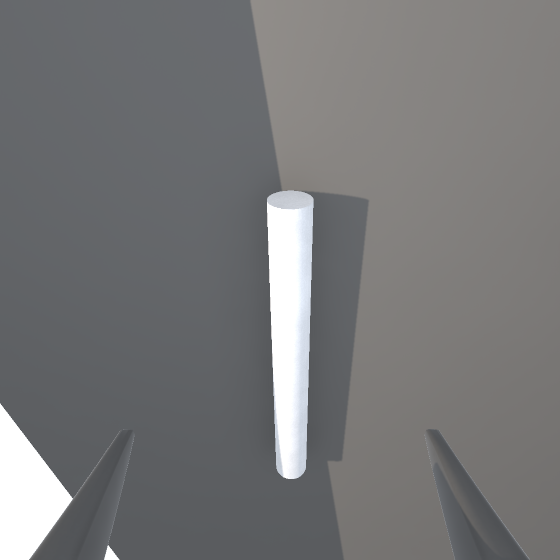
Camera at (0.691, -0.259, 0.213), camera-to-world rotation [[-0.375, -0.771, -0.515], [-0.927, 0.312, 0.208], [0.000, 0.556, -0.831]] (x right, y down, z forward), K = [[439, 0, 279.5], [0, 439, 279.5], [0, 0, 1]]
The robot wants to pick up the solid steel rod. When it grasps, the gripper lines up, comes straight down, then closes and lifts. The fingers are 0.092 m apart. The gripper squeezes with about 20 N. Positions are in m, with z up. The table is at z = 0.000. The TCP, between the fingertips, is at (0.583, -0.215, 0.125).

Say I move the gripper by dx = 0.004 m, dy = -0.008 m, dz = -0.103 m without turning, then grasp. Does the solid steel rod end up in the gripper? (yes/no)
no

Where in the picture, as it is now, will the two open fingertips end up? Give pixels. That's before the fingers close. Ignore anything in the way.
(200, 250) and (383, 250)

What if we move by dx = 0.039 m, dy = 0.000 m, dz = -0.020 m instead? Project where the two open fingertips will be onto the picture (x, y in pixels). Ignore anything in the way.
(81, 301) and (380, 301)

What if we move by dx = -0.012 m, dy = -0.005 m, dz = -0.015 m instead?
(177, 413) and (434, 413)

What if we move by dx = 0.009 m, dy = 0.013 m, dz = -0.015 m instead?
(98, 389) and (368, 389)

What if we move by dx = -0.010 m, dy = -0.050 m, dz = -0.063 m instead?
(290, 293) and (507, 293)

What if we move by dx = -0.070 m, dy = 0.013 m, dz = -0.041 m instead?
(213, 452) and (405, 452)

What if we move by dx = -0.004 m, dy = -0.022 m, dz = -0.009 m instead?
(205, 401) and (486, 401)

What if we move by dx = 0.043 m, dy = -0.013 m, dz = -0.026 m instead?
(117, 268) and (415, 268)
